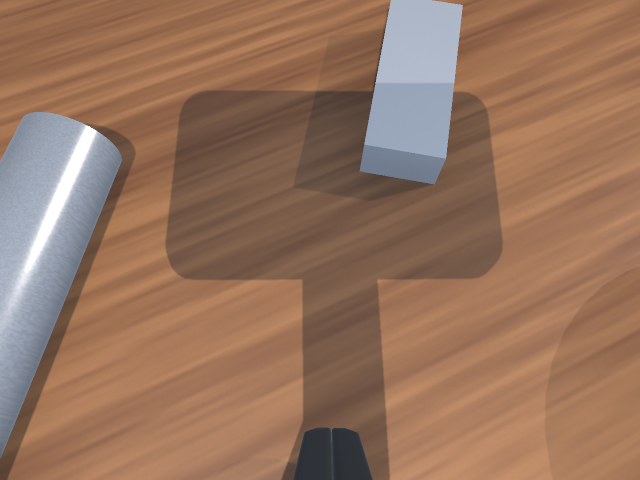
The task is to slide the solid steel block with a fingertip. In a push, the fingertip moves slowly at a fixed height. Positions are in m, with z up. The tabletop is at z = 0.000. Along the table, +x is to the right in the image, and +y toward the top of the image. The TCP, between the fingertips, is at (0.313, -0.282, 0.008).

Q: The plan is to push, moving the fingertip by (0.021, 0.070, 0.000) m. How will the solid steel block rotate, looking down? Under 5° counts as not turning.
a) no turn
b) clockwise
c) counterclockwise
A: a
